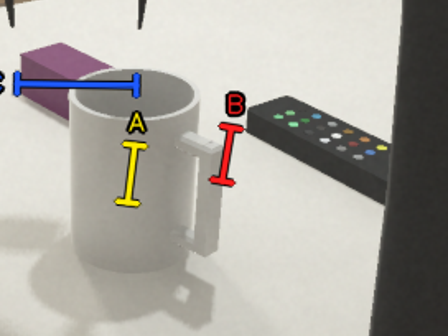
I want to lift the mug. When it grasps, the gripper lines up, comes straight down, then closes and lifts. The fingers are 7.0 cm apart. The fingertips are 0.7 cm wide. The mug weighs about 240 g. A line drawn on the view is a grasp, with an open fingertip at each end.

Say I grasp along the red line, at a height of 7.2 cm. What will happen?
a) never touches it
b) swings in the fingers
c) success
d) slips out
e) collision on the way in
d
